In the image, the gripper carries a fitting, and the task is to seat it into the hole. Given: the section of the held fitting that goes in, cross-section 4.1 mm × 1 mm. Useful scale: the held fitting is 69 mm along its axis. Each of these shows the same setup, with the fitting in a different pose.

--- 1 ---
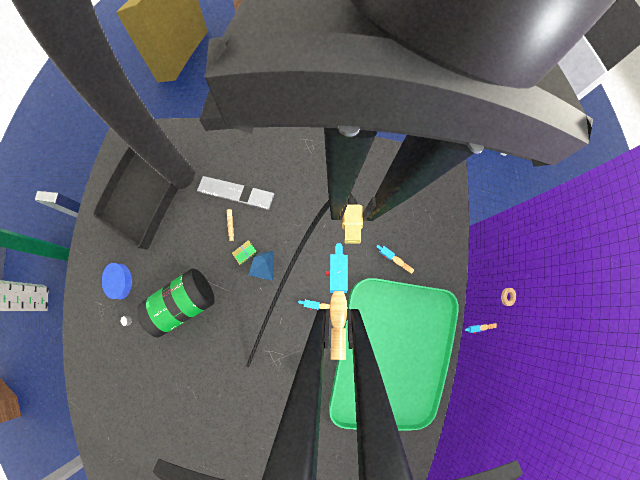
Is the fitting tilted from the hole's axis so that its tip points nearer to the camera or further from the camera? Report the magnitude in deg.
further, 1°
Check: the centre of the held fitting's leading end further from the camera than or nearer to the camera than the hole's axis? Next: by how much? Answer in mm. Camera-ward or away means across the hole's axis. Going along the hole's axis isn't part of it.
0 mm

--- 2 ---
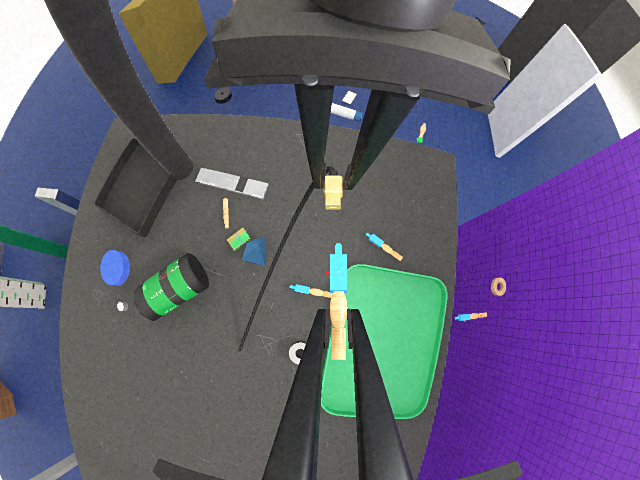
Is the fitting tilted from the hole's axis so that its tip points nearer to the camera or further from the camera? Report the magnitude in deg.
0°
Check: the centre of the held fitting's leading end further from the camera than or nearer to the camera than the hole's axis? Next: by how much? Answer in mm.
nearer, 5 mm

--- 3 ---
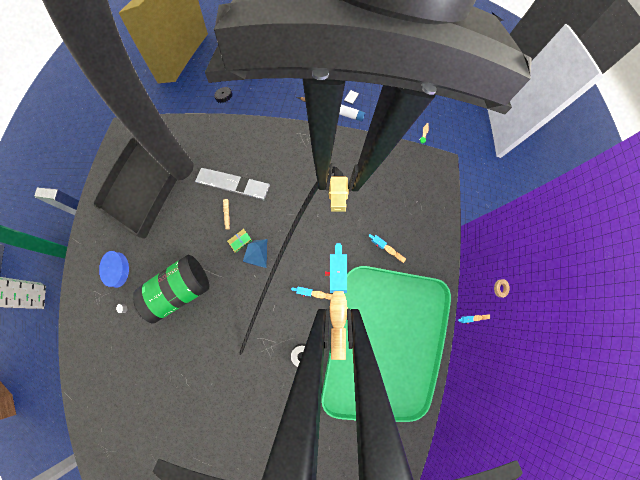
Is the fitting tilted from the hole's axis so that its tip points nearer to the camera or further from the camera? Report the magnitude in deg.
0°
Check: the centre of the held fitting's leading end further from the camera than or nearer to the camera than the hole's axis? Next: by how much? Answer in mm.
0 mm

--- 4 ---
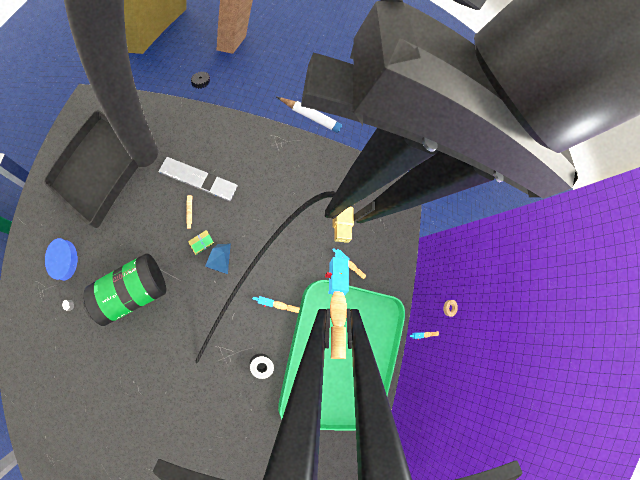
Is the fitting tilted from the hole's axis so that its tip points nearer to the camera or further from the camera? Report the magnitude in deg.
further, 12°
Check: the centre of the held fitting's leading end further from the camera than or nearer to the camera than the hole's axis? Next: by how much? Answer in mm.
further, 1 mm

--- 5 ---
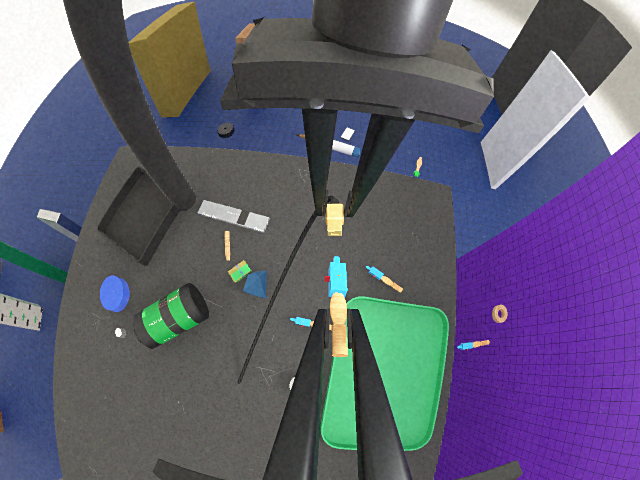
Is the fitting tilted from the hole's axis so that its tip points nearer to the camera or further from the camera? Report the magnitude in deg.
further, 14°
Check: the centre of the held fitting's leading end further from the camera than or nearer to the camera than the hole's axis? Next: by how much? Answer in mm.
further, 1 mm

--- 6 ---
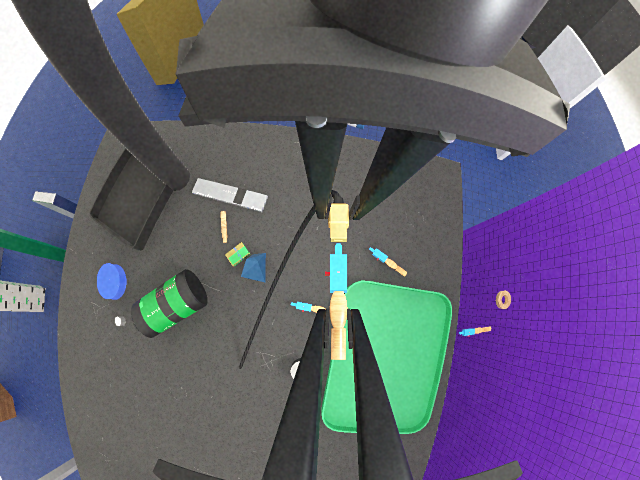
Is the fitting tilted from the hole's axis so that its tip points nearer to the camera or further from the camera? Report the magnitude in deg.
0°
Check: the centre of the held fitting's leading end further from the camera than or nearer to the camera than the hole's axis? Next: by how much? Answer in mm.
0 mm

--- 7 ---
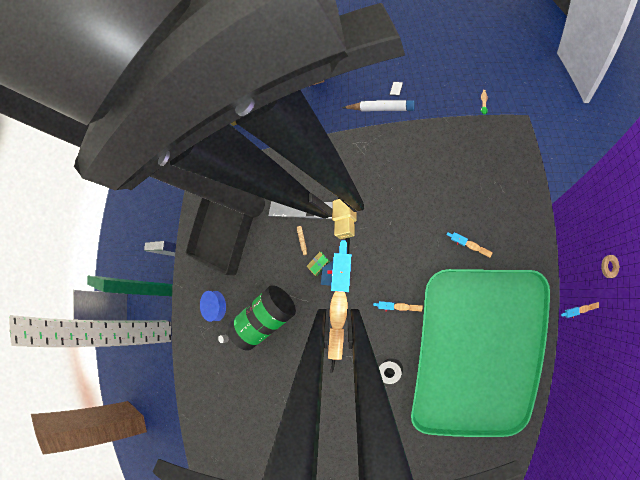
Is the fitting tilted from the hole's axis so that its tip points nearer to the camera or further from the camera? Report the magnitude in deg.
nearer, 10°
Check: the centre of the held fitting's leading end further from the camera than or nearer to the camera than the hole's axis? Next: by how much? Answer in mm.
further, 1 mm

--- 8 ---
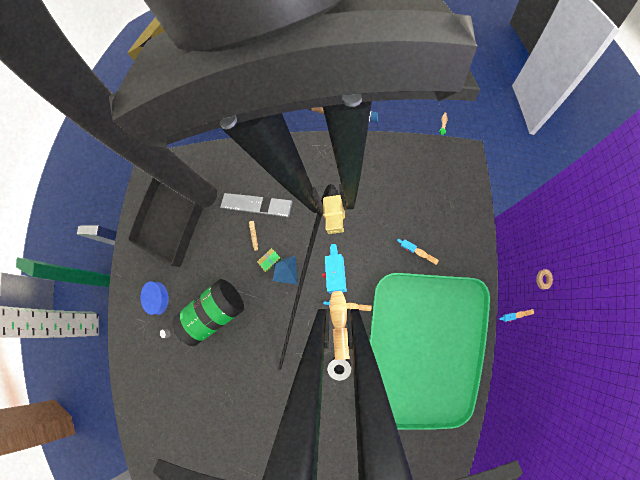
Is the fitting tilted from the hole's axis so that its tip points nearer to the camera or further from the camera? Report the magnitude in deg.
further, 1°
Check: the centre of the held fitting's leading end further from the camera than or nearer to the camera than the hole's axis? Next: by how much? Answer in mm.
further, 1 mm
